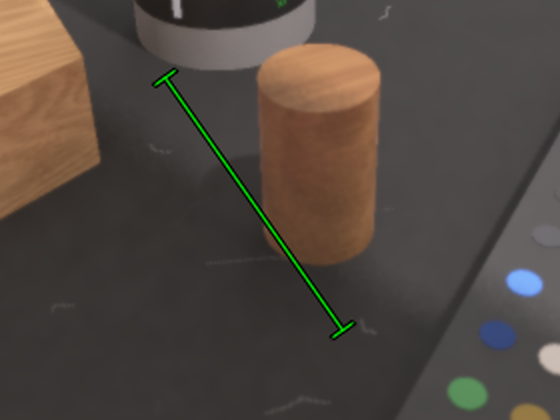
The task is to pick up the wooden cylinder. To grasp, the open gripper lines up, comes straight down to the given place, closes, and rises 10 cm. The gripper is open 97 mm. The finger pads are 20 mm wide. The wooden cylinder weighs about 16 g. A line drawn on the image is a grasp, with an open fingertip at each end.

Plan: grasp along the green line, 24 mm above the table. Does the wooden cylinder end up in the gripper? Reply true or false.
false
